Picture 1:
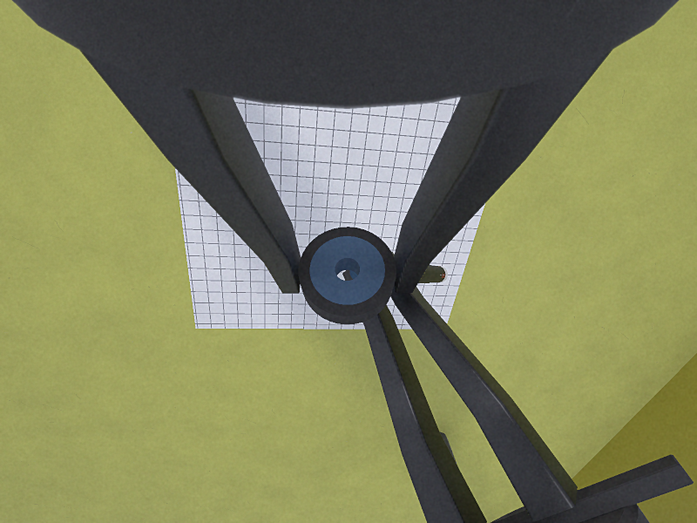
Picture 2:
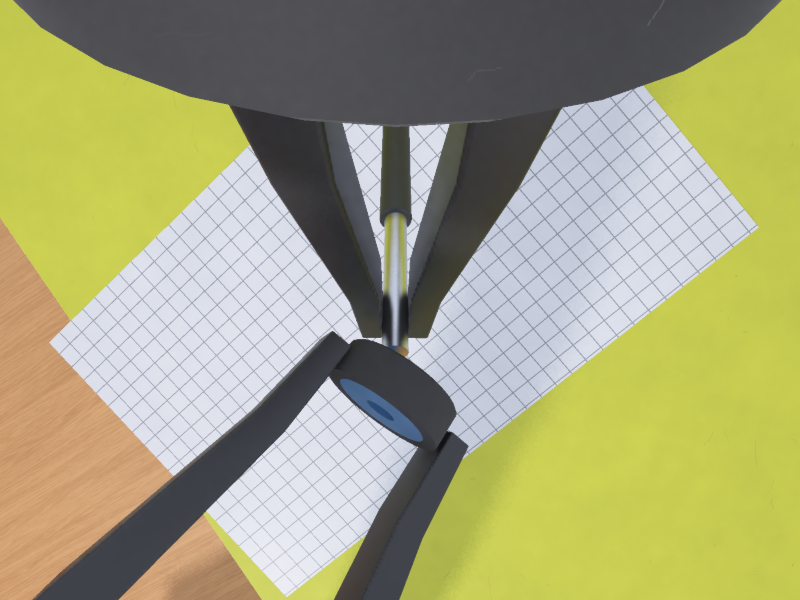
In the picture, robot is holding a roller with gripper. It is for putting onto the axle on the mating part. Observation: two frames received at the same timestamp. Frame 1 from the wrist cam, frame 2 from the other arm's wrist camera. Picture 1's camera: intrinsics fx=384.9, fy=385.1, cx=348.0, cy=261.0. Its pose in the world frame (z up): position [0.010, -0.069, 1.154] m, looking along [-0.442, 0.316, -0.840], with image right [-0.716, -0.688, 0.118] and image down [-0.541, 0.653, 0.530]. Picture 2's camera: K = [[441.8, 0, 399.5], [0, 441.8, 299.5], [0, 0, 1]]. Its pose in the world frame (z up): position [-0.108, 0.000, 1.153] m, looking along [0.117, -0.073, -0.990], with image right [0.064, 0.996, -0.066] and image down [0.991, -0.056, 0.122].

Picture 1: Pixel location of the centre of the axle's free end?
[358, 271]

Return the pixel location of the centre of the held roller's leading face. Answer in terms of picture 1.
[347, 280]

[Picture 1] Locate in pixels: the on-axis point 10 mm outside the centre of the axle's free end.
[348, 270]

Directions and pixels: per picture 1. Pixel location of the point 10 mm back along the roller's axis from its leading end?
[347, 271]

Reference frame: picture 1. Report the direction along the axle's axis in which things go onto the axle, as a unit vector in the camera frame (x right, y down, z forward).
[0.45, 0.04, 0.89]

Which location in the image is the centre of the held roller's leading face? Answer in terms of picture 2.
[402, 378]

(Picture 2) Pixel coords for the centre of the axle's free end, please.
[395, 352]

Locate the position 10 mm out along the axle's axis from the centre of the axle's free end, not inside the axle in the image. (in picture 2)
[395, 380]

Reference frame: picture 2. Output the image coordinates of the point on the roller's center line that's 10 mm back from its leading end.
[384, 405]

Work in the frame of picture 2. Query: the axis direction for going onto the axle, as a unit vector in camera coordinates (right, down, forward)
[0.00, -0.81, 0.58]

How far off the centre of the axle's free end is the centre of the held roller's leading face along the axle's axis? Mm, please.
11 mm

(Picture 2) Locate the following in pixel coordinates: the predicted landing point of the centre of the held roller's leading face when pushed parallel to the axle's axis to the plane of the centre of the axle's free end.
[402, 347]

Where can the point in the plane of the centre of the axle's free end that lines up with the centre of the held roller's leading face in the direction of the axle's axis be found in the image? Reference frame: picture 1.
[358, 280]

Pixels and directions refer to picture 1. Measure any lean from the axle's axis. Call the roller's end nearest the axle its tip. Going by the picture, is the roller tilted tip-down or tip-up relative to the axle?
tip-down

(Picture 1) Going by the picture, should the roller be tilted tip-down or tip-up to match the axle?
tip-up

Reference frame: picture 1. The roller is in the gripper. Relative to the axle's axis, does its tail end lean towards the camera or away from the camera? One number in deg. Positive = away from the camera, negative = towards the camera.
-26.3

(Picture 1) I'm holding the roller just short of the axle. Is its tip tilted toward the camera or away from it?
Away from the camera.

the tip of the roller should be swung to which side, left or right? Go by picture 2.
left

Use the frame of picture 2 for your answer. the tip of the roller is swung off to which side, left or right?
right

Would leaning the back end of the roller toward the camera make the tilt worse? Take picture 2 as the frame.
No
